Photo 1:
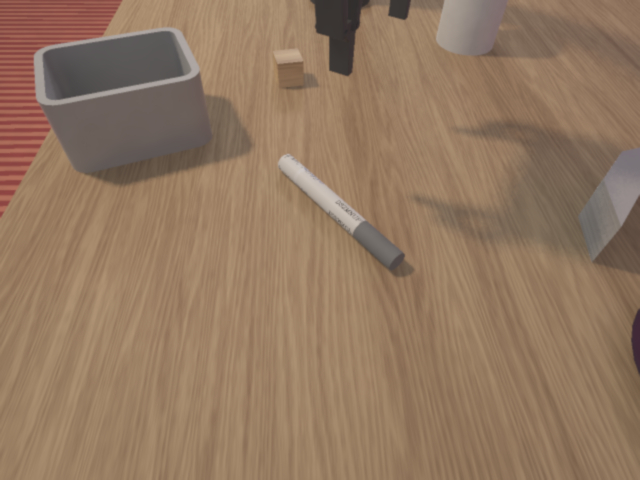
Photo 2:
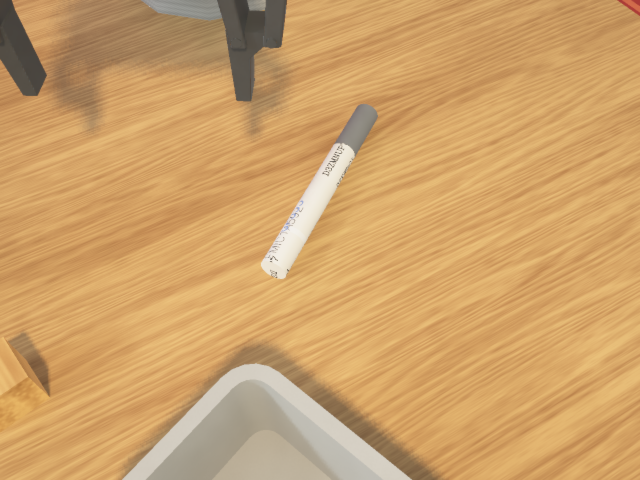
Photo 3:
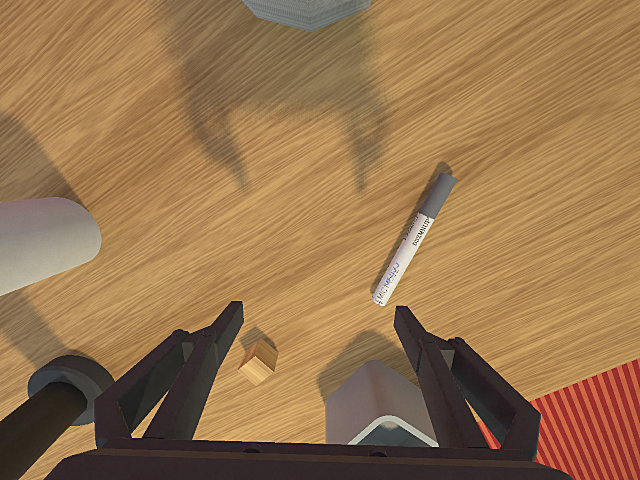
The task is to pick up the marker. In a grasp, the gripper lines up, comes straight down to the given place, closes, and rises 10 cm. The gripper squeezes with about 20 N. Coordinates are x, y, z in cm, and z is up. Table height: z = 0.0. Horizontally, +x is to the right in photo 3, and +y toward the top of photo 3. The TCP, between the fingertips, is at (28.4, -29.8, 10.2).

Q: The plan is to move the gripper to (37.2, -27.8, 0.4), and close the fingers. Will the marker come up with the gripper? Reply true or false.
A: true

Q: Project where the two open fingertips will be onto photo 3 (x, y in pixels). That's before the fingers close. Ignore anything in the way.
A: (359, 239) and (456, 242)

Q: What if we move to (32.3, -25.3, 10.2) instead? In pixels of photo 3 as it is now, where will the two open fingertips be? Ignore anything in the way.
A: (303, 245) and (468, 250)

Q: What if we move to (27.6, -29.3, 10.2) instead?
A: (230, 305) and (383, 310)

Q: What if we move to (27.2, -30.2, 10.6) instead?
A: (224, 321) and (377, 325)

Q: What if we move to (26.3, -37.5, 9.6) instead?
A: (228, 397) and (356, 401)
